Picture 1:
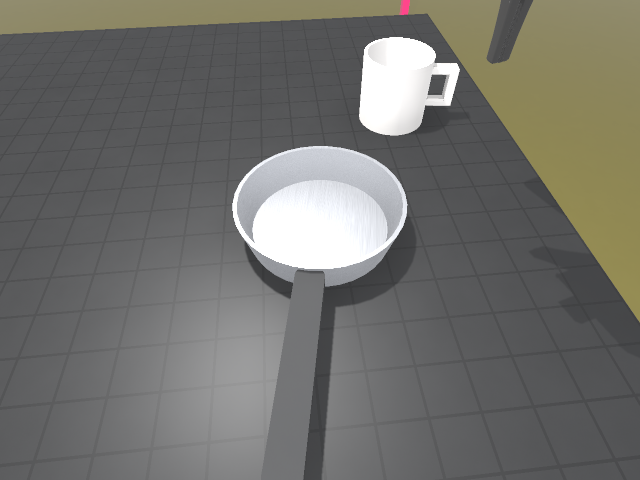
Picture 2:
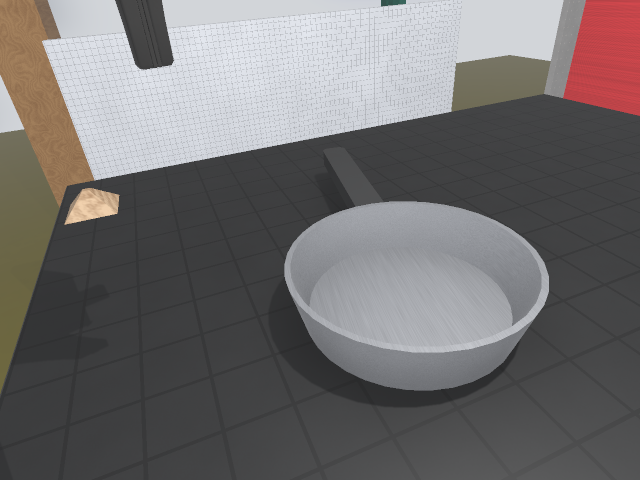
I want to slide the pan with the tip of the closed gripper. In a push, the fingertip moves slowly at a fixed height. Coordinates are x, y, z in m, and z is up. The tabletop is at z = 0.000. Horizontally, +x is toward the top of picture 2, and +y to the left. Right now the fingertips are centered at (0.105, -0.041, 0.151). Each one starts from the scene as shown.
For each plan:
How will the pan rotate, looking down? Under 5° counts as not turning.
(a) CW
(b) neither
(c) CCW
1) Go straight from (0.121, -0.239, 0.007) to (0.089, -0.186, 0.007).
a
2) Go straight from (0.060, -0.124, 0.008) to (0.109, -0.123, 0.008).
a
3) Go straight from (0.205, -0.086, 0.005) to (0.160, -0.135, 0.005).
b
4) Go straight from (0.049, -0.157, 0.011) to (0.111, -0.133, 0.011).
a
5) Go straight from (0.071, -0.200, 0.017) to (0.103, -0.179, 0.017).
b
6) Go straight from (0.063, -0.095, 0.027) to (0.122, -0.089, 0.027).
a
